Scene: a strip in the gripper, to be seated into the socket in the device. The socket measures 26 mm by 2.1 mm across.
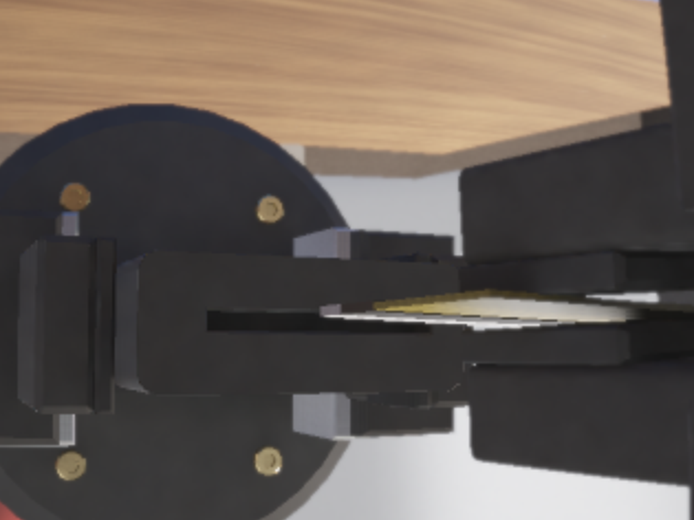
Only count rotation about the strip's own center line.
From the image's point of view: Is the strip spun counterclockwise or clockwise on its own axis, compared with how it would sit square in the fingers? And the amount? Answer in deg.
Clockwise, 5°
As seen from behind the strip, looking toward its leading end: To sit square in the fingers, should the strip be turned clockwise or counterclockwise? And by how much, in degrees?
Counterclockwise, 5°
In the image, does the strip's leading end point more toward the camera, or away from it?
Away
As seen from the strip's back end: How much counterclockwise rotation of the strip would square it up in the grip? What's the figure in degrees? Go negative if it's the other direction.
5
